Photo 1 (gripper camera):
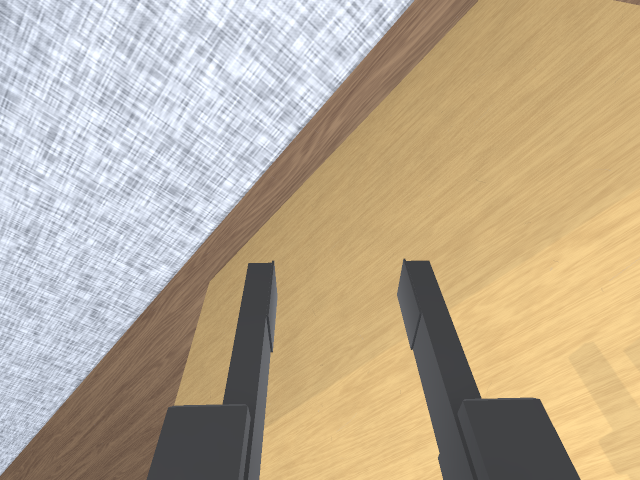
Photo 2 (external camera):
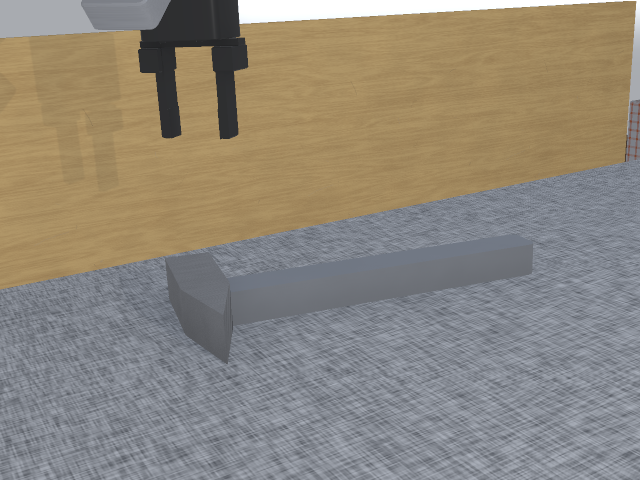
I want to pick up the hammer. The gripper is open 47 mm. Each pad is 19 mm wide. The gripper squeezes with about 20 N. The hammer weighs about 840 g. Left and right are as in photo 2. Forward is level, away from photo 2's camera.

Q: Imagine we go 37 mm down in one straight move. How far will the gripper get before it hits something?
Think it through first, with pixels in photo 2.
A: Path of the gripper's tip: [200, 137] to [204, 177]
Height above the table: 93 mm to 56 mm
Nothing is in the way.
Answer: All the way
